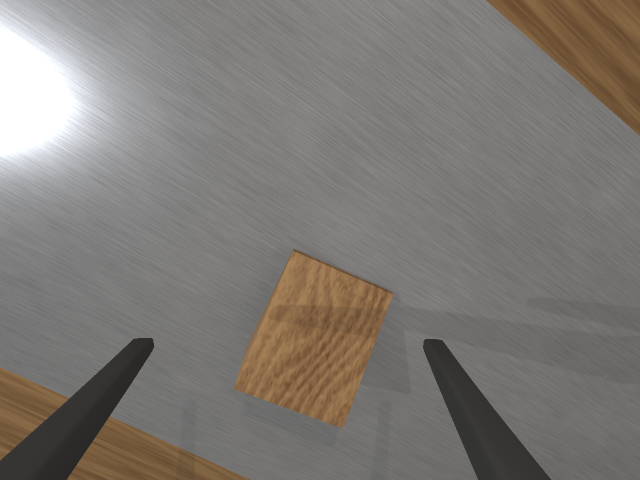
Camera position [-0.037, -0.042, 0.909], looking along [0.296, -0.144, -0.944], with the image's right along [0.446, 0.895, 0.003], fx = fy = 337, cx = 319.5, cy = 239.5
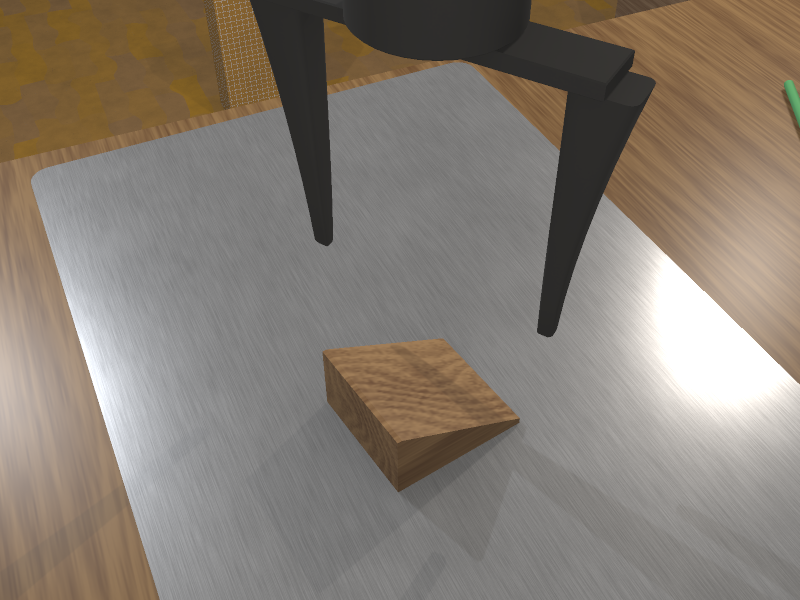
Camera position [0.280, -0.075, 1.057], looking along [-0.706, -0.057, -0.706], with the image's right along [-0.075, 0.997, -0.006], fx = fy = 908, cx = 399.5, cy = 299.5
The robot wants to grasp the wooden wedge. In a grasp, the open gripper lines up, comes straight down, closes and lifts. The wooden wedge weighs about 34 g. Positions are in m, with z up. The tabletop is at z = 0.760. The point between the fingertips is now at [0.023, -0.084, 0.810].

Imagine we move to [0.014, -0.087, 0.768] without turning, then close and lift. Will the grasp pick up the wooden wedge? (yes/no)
no
